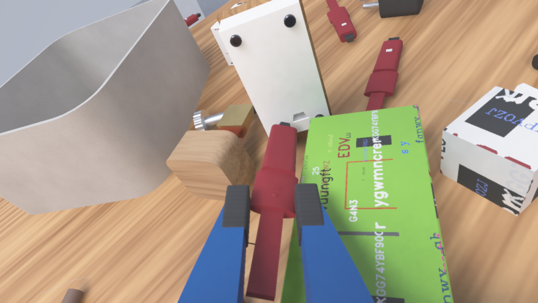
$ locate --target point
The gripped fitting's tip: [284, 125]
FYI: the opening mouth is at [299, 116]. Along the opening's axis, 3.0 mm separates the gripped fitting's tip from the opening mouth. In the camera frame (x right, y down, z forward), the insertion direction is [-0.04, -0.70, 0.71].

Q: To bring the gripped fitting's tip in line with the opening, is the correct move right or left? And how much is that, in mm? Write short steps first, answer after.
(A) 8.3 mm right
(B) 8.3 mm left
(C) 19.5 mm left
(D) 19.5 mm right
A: Tip at [284, 125], opening at [299, 116]
Gap along the axis ≈ 3.0 mm
Pushed straight in, it lands at [284, 121]
Its miss has a component of 15.9 px left
Scale that way ≈ 1.92 px/mm
Offset = 15.9 / 1.92 = 8.3 mm
Answer: A
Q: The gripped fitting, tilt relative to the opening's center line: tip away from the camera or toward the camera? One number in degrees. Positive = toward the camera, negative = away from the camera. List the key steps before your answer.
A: Tip at [284, 125]
50 mm back along its center line: [275, 190]
If it were straight, that would be at [293, 204]
The difference has a component of 13.3 px toward the camera
At about 1.54 px/mm, that's 13.3 / 1.54 = 8.6 mm
Its back end leans asin(8.6 / 50) = 10° that way, so its tip points away from the camera
Answer: -10
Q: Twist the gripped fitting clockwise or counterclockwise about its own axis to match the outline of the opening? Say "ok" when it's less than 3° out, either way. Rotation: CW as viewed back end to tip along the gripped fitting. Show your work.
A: Across its tip, its midline runs from [278, 123] to [291, 126]
Matched to the opening, that would run from [278, 126] to [291, 123]
So it's rolled about 27° clockwise
Answer: counterclockwise
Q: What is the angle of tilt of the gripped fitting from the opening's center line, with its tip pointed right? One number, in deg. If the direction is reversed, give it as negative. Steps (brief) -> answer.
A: Tip at [284, 125]
50 mm back along its center line: [275, 190]
If it were straight, that would be at [293, 204]
The difference has a component of 15.5 px left
At about 2.52 px/mm, that's 15.5 / 2.52 = 6.2 mm
Its back end leans asin(6.2 / 50) = 7° that way, so its tip points right
Answer: 7
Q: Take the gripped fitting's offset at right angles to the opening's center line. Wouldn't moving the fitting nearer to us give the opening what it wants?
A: Yes
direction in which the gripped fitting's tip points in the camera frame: [0.11, -0.58, 0.81]
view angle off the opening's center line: 39°
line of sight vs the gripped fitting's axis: 31°
